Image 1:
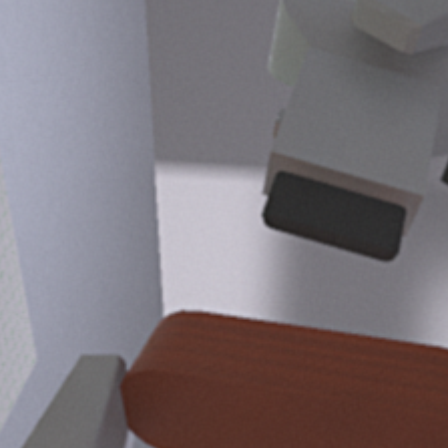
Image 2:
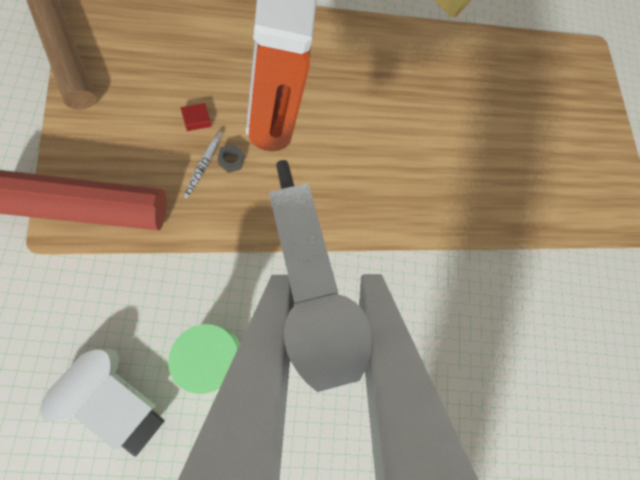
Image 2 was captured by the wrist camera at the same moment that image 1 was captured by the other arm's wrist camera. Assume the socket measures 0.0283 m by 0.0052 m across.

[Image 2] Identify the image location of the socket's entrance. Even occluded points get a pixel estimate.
(279, 113)
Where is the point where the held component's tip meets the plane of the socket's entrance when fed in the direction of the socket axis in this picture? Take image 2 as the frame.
(288, 117)
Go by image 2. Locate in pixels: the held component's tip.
(285, 180)
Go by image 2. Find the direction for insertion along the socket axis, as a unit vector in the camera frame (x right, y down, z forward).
[0.00, -0.90, 0.44]
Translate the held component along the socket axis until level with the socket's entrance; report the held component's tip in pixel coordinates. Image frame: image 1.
(290, 335)
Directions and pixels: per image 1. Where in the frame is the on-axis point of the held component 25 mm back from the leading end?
(352, 152)
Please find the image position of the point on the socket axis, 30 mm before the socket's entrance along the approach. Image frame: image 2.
(275, 178)
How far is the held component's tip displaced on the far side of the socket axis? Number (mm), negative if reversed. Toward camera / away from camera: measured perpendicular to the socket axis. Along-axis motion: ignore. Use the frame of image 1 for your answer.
-3.2
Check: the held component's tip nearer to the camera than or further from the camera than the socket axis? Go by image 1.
Nearer
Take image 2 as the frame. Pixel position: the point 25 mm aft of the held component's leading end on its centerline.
(301, 244)
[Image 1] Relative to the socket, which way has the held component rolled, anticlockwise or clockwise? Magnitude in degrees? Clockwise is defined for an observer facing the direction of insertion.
14° anticlockwise
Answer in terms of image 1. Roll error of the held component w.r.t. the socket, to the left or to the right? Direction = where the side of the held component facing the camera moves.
Right
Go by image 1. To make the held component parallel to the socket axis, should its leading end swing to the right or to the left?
Left
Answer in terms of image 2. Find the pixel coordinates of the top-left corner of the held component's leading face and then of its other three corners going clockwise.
(275, 161), (287, 159), (293, 196), (283, 198)
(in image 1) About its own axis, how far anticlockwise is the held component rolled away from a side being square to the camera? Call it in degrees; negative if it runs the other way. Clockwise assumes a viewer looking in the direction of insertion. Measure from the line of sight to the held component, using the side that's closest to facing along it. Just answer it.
2
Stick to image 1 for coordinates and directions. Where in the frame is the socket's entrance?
(299, 354)
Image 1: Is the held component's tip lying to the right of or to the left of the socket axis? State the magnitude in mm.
2.3 mm left
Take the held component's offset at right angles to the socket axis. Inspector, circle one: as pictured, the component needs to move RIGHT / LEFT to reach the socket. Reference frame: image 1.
Right
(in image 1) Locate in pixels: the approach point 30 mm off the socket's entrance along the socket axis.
(335, 254)
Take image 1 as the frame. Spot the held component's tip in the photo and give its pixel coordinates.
(329, 238)
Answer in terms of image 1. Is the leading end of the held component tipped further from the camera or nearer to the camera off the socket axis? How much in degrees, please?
14° further
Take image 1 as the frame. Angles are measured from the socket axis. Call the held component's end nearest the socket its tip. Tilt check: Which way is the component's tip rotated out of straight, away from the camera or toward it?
The tip is rotated 14° away from the camera.
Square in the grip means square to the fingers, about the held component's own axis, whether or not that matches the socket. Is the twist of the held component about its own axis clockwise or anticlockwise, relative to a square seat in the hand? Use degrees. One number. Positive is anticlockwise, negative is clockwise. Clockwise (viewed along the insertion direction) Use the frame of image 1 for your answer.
-1
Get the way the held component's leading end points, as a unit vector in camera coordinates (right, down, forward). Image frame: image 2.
[-0.25, -0.90, 0.36]
